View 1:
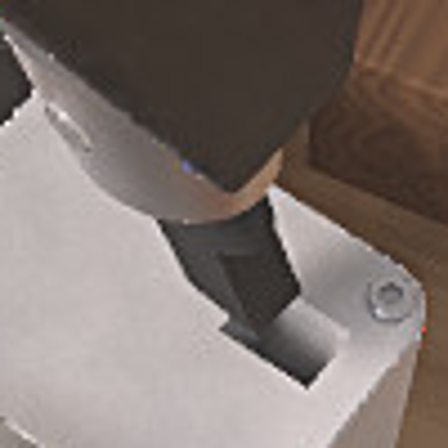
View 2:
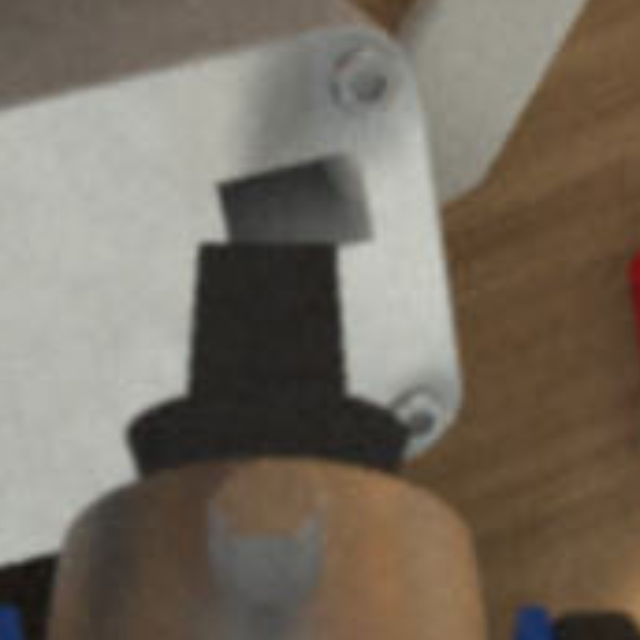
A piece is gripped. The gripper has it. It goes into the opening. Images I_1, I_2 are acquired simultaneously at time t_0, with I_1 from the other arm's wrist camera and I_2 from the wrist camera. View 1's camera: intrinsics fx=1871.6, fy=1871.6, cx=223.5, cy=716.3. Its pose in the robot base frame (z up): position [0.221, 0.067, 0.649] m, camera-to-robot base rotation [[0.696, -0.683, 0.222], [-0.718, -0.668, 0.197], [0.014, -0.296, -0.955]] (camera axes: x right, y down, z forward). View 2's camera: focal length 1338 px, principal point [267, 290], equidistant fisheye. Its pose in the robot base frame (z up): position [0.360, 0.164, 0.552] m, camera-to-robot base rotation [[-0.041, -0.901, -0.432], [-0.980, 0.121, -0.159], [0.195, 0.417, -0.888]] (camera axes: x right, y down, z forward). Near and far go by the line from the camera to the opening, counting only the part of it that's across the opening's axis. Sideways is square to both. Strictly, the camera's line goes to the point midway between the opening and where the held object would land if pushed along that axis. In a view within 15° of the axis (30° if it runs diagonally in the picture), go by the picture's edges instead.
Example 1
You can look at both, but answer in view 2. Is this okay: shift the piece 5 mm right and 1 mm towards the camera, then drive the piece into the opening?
Not yet. Tilt the piece's tail end 15° right and 5° towards the camera, pivoting on its leading end. Roll it 9° counterclockwise, as seen from its tail end. Then make that move, and push it straight in.
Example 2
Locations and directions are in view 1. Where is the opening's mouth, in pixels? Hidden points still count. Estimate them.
[285, 331]
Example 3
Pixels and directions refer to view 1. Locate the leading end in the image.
[246, 289]
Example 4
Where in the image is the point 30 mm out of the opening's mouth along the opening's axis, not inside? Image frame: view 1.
[297, 199]
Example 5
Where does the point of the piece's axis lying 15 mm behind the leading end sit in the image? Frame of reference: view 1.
[215, 223]
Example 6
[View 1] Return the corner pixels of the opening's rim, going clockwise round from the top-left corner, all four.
[262, 275], [351, 333], [307, 389], [218, 330]
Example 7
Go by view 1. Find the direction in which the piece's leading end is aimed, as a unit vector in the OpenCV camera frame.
[0.25, 0.30, 0.92]
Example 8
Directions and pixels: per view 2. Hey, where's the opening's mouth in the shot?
[296, 212]
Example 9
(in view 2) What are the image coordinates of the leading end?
[267, 278]
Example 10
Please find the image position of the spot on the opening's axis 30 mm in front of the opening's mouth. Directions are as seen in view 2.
[383, 359]
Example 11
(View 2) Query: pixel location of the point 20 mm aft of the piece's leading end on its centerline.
[267, 427]
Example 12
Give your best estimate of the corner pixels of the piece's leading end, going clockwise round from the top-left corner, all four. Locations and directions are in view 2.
[201, 242], [333, 242], [331, 311], [203, 311]
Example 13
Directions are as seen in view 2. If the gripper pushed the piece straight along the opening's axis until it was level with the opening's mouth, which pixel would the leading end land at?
[250, 243]
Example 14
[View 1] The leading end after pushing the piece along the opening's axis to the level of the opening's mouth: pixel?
[245, 322]
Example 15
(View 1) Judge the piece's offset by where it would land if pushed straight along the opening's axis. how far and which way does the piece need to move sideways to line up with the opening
5 mm right
